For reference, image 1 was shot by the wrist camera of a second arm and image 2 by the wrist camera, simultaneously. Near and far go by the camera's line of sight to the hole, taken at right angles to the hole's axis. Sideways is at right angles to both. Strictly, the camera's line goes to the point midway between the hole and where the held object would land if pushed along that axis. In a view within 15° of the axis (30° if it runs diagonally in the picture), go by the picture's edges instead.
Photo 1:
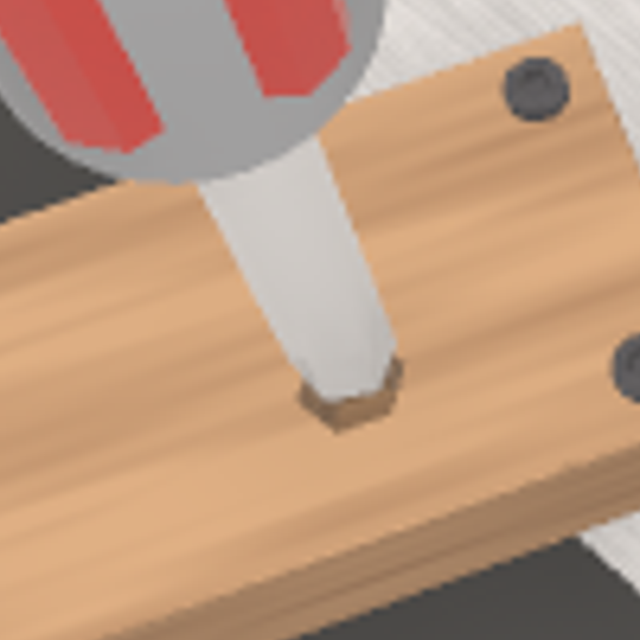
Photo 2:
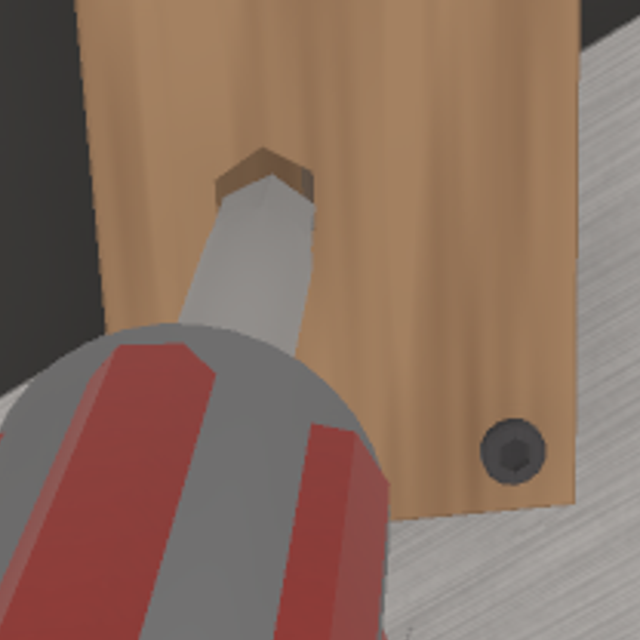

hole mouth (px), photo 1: (350, 382)
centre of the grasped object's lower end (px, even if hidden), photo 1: (345, 355)
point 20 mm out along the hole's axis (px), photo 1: (285, 254)
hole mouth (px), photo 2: (265, 205)
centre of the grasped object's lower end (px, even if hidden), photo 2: (267, 225)
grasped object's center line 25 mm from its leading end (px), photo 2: (239, 326)
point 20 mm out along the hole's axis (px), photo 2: (289, 266)
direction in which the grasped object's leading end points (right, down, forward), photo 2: [0.11, -0.52, 0.85]
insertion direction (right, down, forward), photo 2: [-0.05, -0.48, 0.87]
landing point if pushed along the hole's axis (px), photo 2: (262, 212)
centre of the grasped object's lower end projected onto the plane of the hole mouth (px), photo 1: (358, 382)
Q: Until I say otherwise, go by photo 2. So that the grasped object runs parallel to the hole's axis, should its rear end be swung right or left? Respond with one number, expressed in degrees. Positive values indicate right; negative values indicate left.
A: 9
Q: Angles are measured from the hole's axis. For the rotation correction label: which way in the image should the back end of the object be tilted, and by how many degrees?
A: Right, 9°
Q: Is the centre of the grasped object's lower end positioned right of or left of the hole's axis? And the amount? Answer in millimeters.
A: 0 mm
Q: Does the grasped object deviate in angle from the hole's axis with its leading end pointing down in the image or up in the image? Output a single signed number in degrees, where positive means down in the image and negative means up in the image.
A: -3
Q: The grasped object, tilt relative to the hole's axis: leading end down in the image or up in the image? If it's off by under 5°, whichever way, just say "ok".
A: ok
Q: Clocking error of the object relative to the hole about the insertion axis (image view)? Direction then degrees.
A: CW 8 deg
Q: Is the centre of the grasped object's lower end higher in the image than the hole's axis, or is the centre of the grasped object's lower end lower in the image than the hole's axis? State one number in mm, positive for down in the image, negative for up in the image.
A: 1
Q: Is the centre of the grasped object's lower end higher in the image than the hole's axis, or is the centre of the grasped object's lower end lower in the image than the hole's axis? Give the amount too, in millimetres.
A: 1 mm lower
